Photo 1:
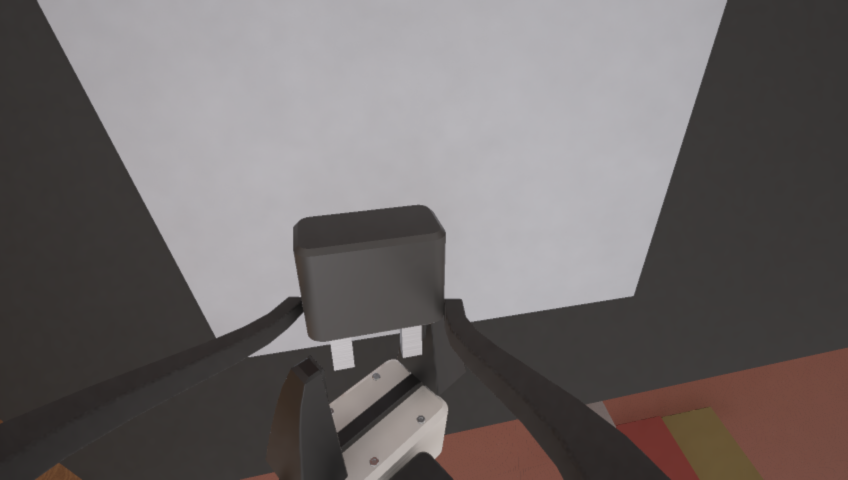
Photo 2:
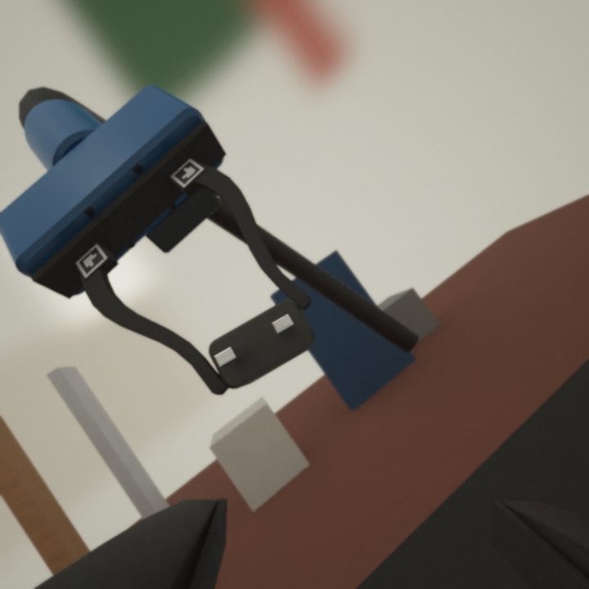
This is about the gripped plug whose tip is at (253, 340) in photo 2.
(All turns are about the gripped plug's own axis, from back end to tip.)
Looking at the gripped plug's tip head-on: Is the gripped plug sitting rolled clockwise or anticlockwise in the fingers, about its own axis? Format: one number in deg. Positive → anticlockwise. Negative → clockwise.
-16
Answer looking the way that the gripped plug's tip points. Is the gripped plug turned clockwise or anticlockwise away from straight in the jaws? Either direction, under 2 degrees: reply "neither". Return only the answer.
anticlockwise
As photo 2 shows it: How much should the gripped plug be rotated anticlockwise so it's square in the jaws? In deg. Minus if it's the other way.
+16
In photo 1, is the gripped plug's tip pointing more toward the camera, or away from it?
away
